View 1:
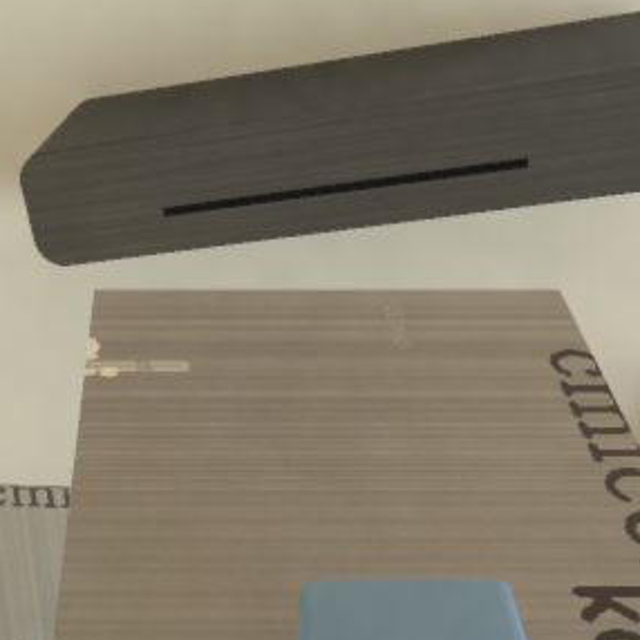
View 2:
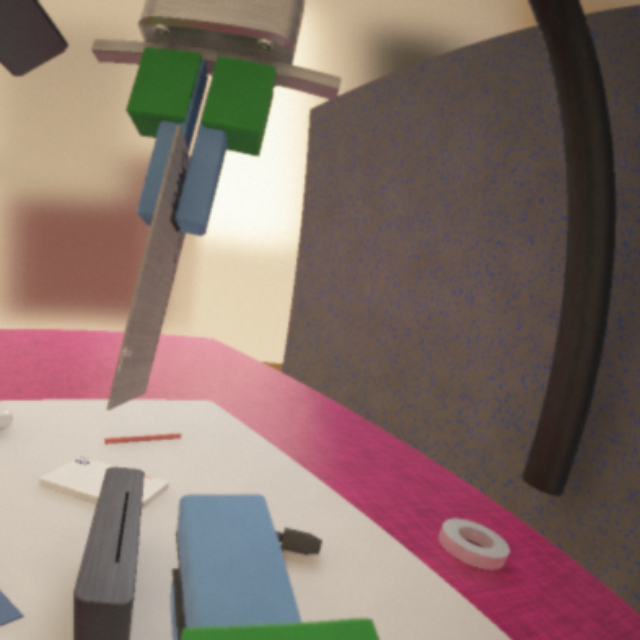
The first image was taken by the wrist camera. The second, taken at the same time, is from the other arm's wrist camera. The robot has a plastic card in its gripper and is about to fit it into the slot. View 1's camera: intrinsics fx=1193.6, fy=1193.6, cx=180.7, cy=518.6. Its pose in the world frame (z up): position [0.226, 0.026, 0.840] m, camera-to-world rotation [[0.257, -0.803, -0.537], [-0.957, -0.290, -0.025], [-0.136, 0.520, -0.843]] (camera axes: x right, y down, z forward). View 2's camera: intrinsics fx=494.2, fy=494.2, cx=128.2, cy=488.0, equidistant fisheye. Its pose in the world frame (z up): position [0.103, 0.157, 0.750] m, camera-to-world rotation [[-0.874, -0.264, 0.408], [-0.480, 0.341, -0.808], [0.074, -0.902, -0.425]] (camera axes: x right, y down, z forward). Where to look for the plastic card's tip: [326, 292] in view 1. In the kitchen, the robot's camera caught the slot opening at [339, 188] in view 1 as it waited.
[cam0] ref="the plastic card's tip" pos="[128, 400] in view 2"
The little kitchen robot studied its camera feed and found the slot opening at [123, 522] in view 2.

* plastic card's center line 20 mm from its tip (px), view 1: [344, 386]
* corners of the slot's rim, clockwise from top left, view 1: [167, 207], [521, 158], [522, 168], [169, 216]
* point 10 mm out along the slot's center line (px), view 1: [338, 208]
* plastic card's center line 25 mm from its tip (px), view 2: [146, 328]
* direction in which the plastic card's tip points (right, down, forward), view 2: [-0.23, 0.92, 0.32]
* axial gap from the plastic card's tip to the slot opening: 46.7 mm
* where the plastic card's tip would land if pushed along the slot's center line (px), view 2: [119, 522]
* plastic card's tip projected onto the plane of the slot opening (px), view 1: [336, 180]

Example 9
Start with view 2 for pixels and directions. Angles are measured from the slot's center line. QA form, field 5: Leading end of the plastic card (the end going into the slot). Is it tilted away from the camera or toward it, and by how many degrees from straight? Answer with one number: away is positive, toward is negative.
-6.0°

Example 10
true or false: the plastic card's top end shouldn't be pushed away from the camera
true

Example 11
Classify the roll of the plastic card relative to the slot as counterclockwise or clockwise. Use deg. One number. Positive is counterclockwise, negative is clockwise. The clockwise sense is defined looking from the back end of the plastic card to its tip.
-10.7

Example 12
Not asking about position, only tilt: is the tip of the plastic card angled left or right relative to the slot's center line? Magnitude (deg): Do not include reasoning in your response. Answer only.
9.0° left

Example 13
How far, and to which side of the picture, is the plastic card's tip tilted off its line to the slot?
9.0° to the left

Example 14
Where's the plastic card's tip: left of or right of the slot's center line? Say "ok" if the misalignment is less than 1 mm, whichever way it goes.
left

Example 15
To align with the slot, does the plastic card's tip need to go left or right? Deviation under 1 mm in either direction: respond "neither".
right

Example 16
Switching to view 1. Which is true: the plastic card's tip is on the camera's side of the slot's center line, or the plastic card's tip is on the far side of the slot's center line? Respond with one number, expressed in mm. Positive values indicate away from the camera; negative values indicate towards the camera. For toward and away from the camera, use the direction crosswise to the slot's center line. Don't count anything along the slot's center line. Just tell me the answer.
-1.2

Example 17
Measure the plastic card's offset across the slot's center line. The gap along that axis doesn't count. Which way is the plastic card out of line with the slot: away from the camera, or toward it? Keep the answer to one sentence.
It is out of line toward the camera.
